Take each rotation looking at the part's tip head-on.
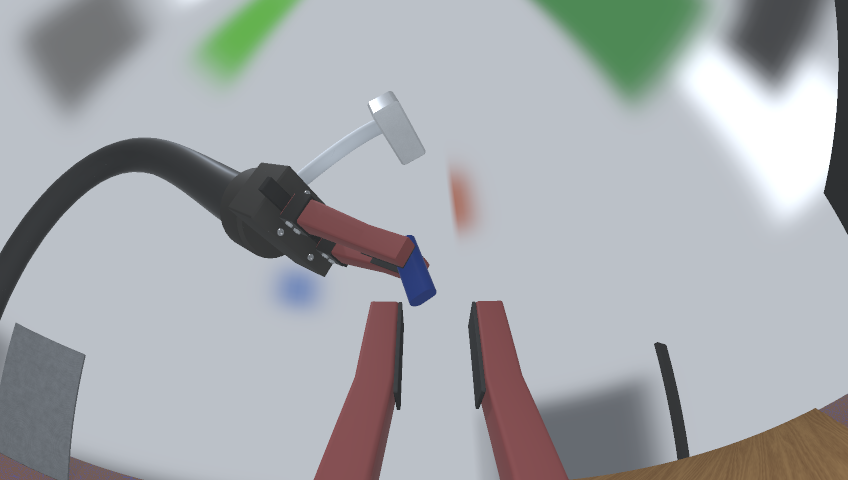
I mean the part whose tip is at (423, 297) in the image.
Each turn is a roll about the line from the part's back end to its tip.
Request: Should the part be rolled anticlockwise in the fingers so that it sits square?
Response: No

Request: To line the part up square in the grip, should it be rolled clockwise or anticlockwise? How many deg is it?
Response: Clockwise, 14°
